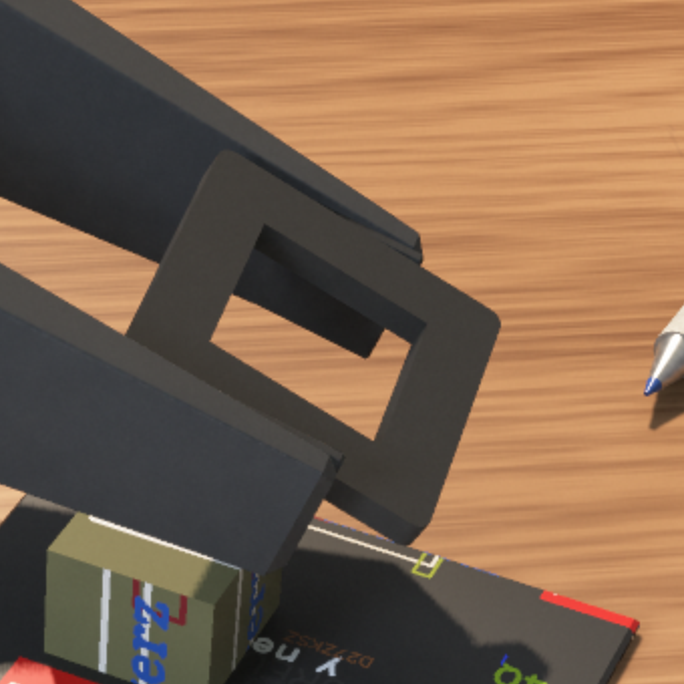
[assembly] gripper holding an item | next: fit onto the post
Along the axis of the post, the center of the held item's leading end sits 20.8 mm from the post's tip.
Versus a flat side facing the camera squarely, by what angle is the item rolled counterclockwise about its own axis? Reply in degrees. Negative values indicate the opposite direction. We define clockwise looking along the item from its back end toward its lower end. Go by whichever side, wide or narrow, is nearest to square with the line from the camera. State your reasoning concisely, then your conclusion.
Across its lower end, its midline runs from [159, 264] to [449, 441]
Square to the camera, that would run from [169, 248] to [440, 458]
So it's rolled about 10° counterclockwise
So: 10

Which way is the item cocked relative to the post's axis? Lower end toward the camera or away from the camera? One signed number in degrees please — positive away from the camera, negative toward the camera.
11

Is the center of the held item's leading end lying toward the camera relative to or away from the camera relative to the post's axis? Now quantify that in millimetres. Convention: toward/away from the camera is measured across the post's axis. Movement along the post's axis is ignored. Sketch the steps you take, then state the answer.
Lower end at [305, 353], post at [168, 526]
Gap along the axis ≈ 20.8 mm
Pushed straight on, it lands at [293, 487]
Its miss has a component of 47.8 px away from the camera
Scale that way ≈ 4.95 px/mm
Offset = 47.8 / 4.95 = 9.7 mm
So: 9.7 mm away

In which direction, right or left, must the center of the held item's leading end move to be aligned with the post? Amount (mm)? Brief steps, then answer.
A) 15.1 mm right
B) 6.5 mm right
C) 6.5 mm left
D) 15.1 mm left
Lower end at [305, 353], post at [168, 526]
Gap along the axis ≈ 20.8 mm
Pushed straight on, it lands at [293, 487]
Its miss has a component of 121.3 px right
Scale that way ≈ 8.03 px/mm
Offset = 121.3 / 8.03 = 15.1 mm
So: D

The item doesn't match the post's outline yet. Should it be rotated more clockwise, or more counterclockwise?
It should be rotated more clockwise.

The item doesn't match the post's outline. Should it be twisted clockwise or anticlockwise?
clockwise

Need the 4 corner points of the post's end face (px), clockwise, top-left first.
[126, 452], [287, 503], [214, 605], [47, 549]

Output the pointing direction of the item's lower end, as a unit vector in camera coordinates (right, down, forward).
[-0.42, 0.59, 0.69]

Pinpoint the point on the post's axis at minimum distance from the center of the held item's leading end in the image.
[176, 390]
